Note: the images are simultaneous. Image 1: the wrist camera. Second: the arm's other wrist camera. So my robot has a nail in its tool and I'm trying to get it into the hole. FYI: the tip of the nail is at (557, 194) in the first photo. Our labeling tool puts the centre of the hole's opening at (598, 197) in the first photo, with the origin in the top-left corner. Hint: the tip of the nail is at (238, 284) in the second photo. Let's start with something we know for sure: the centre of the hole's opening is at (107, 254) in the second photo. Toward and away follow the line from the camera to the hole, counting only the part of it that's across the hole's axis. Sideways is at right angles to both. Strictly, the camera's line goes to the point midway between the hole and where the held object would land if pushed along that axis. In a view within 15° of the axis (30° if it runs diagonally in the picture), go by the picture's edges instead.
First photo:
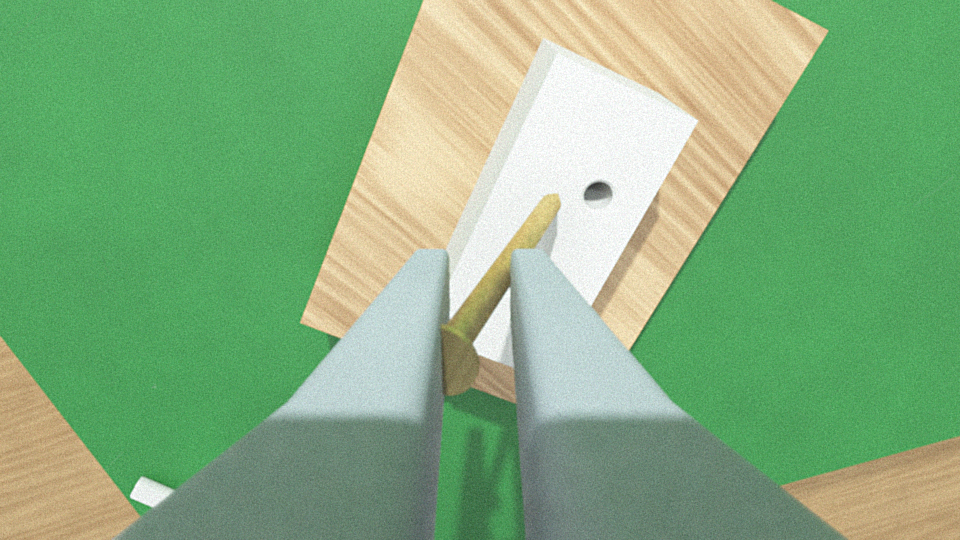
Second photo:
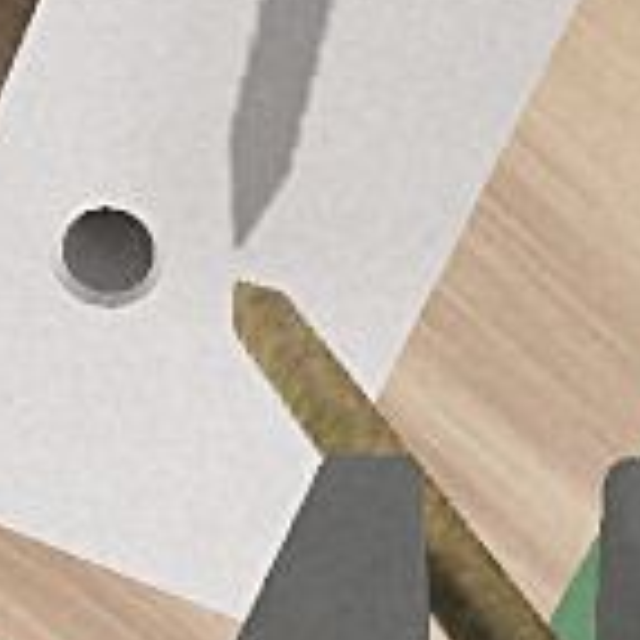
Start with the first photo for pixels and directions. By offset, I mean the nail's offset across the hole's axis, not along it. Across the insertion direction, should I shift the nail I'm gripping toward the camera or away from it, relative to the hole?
I should shift it away from the camera.
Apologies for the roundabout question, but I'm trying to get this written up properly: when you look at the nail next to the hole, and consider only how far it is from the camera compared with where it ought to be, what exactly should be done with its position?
Move it farther from the camera
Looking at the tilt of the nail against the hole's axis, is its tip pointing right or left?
Right
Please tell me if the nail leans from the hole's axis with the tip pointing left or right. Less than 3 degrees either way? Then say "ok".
Right
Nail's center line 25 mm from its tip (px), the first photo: (528, 235)
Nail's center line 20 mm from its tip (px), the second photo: (321, 396)
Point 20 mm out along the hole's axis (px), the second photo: (72, 369)
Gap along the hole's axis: 0.2 cm
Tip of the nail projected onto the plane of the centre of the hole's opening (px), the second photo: (240, 273)
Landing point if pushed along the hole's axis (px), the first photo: (556, 191)
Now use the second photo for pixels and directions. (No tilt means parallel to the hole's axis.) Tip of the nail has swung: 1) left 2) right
1
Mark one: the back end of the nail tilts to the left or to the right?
right
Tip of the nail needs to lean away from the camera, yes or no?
No
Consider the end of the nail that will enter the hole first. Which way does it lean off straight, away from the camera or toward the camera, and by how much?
Away from the camera, 5°
